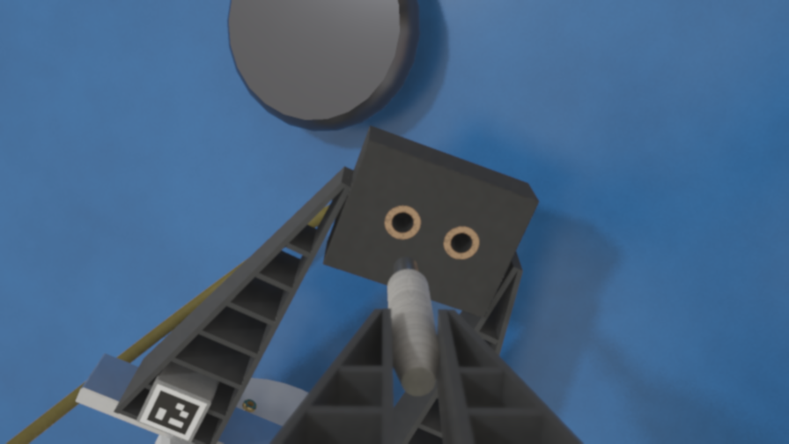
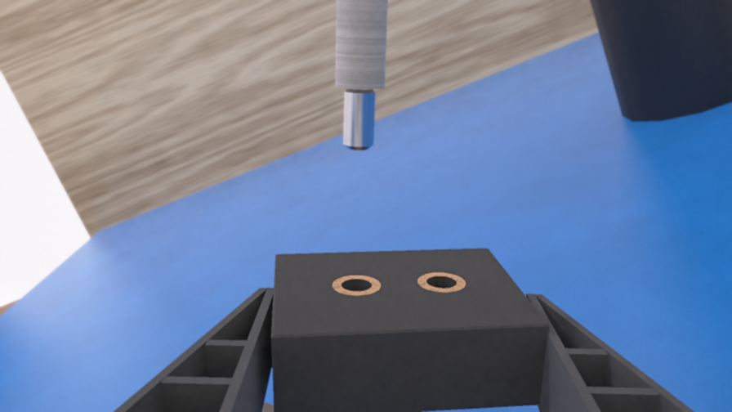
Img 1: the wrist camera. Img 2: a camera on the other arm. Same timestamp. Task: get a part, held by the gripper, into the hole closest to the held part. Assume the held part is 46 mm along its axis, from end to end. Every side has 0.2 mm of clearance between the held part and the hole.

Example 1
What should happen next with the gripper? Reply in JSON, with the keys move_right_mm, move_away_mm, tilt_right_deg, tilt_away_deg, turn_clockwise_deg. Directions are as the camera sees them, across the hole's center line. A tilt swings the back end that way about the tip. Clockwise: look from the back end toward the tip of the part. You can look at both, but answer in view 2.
{"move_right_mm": -0.1, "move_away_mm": 0.2, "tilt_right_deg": -1, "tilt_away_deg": -1, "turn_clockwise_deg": 0}
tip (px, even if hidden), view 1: (405, 266)
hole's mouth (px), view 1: (402, 222)
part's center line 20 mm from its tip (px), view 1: (410, 307)
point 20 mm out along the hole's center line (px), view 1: (404, 253)
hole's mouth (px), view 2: (356, 285)
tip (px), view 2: (358, 148)
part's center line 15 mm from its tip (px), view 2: (360, 63)
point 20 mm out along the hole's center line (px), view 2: (357, 185)
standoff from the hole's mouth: 27.0 mm
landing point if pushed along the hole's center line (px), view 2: (357, 285)
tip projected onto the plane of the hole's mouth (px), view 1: (402, 223)
